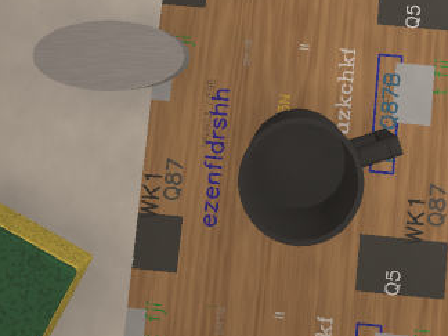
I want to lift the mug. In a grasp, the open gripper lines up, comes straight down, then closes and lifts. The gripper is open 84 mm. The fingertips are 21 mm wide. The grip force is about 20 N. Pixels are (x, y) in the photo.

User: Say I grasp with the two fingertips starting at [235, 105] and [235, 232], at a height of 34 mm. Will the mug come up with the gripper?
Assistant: No.
